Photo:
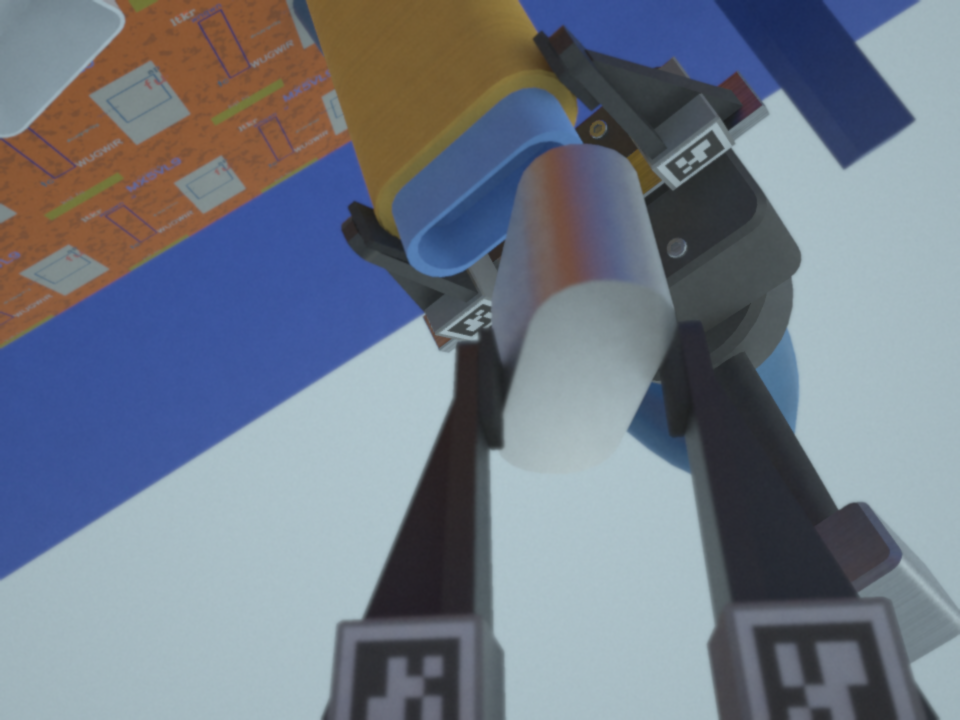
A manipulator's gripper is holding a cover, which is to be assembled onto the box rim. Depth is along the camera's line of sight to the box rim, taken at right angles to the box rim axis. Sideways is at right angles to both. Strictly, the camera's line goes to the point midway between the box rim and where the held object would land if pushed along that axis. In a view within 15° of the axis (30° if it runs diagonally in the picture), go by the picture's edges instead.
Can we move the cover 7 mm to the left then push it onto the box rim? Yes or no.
No. Swing the cover's back end 12 degrees to the right and 14 degrees away from the viewer, pivoting on its leading end. Turn it 41 degrees clockwise, as seen from its back end. Then make that move, and push it straight on.

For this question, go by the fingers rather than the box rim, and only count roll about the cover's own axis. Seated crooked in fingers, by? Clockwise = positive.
+18°

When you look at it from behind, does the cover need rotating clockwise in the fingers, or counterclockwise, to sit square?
counterclockwise
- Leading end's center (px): [559, 252]
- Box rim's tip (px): [495, 209]
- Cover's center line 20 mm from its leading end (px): [570, 334]
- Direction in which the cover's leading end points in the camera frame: [-0.02, -0.74, 0.68]
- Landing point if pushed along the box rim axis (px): [529, 191]
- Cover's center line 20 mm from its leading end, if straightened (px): [603, 341]
